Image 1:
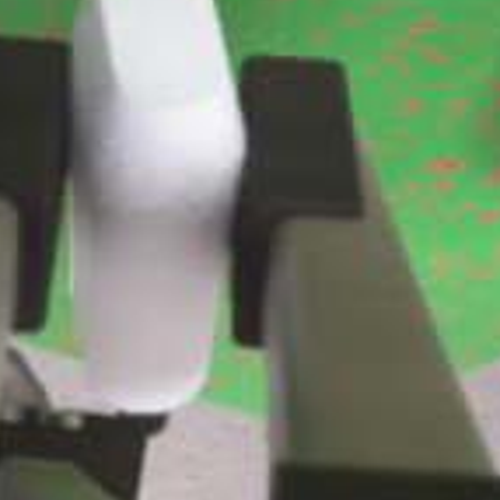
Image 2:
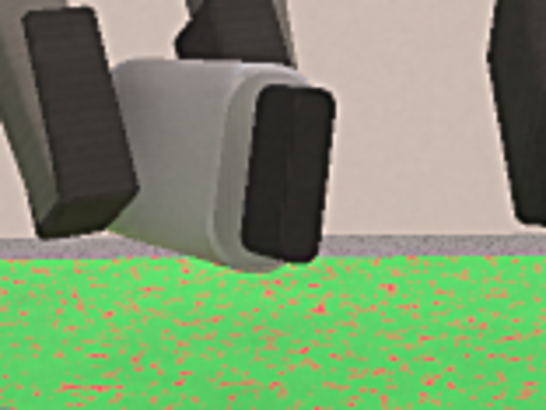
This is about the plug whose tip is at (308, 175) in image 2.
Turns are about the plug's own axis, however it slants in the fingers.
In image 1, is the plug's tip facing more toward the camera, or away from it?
Away
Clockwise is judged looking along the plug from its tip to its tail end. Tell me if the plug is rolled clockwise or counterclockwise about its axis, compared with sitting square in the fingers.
Clockwise
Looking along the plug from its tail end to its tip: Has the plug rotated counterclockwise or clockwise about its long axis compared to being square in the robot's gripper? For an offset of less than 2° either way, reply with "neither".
Counterclockwise
